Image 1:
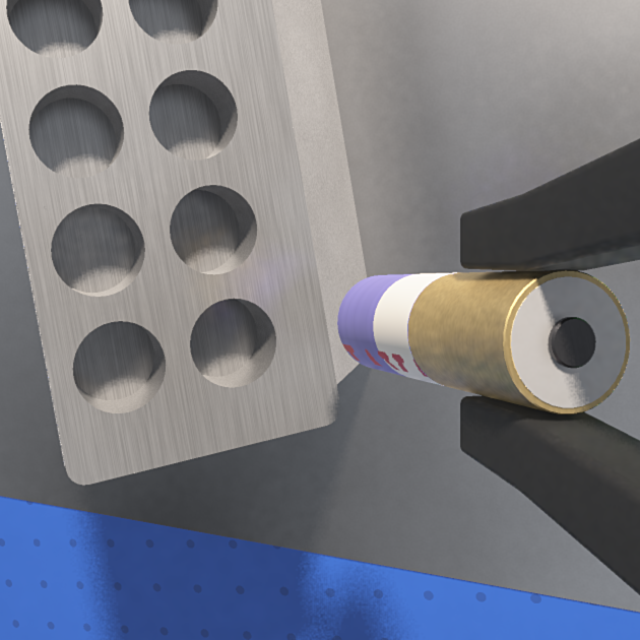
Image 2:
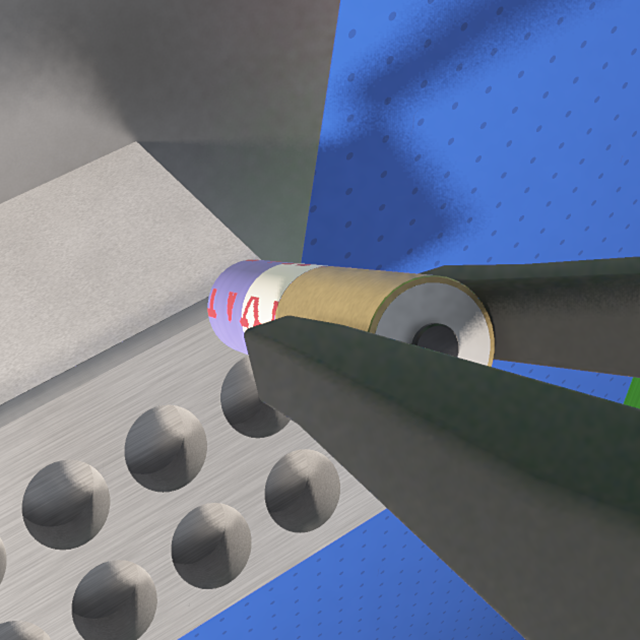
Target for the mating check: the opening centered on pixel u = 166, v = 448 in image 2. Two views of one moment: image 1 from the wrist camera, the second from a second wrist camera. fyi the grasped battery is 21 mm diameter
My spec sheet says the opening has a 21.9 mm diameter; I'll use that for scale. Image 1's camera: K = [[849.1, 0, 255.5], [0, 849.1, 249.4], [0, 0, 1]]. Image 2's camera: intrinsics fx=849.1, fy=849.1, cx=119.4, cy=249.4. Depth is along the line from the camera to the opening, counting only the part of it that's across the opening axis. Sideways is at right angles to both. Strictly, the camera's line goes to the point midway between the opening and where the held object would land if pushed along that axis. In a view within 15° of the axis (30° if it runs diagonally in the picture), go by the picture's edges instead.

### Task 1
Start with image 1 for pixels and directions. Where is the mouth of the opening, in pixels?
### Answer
[214, 229]
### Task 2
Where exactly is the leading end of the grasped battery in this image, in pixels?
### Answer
[381, 322]
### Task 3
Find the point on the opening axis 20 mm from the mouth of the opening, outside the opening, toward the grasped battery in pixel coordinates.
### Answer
[233, 227]
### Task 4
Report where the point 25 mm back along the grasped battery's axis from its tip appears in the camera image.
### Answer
[430, 327]
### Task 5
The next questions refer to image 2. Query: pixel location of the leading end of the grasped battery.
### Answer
[251, 306]
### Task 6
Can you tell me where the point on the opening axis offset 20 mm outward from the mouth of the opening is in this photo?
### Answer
[193, 467]
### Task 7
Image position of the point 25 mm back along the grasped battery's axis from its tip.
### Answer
[299, 317]
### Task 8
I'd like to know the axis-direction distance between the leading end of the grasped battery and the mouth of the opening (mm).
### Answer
25.9 mm
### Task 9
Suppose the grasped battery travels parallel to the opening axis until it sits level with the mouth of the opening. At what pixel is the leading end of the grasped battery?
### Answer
[210, 300]
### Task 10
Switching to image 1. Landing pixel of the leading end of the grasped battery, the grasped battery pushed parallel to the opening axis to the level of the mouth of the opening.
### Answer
[339, 313]
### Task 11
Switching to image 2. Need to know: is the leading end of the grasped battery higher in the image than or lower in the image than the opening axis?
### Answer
higher
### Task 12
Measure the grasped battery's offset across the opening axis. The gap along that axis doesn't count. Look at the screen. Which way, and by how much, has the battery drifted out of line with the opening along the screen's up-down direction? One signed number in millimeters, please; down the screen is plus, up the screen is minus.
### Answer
-38.7 mm
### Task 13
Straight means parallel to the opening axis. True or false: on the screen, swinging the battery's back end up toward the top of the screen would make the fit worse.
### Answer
False
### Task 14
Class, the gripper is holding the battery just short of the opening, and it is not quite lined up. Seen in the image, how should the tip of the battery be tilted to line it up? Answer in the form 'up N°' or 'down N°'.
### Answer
down 2°
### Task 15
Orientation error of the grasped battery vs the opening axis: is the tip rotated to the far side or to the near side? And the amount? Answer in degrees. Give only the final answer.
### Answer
far side, 1 deg
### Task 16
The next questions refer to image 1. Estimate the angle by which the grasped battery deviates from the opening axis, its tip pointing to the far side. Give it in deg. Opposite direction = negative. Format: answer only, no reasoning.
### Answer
1
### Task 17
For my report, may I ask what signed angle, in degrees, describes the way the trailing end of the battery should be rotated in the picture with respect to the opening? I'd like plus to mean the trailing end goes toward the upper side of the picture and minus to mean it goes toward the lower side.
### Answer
-2°
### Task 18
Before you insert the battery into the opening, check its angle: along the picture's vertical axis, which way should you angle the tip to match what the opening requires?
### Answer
Up
